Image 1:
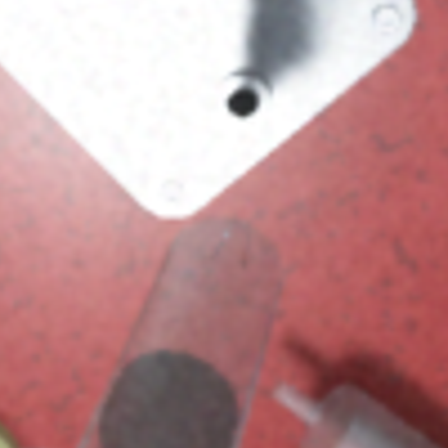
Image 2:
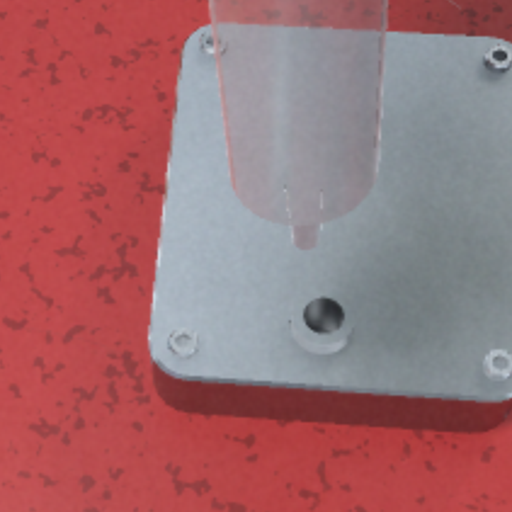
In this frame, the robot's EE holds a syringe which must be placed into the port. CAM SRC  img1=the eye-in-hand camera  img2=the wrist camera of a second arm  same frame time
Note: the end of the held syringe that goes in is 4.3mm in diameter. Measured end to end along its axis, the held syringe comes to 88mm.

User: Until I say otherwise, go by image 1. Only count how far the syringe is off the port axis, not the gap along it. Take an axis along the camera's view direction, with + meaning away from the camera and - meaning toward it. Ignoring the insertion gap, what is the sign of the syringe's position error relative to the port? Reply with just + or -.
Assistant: +
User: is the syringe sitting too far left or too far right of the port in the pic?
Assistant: too far right
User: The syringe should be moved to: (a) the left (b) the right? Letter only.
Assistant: a
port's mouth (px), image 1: (242, 103)
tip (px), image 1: (240, 229)
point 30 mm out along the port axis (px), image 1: (237, 187)
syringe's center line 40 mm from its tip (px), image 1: (180, 393)
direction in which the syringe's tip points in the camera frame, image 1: [0.20, -0.28, 0.94]
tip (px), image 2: (306, 238)
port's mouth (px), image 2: (323, 315)
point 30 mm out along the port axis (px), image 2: (348, 194)
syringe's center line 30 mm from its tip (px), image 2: (299, 35)
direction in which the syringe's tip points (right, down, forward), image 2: [0.13, 0.41, 0.90]
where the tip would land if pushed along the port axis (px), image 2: (289, 347)
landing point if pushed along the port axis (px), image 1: (244, 145)
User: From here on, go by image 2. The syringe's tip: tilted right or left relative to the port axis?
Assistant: right
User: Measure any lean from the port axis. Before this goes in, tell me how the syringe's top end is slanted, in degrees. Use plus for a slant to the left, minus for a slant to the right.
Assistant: +7°
